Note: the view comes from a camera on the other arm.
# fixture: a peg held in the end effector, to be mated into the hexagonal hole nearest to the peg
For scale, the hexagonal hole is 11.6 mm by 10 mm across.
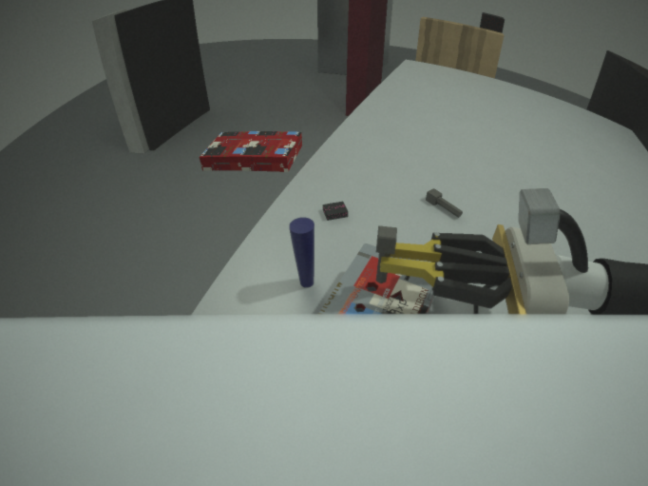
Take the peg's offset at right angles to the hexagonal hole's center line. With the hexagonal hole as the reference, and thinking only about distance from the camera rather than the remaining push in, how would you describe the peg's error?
Closer to the camera than the target
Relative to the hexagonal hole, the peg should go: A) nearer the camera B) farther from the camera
B
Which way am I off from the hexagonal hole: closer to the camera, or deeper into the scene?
Closer to the camera.
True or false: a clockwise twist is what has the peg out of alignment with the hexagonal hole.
False
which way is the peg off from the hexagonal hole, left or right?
right
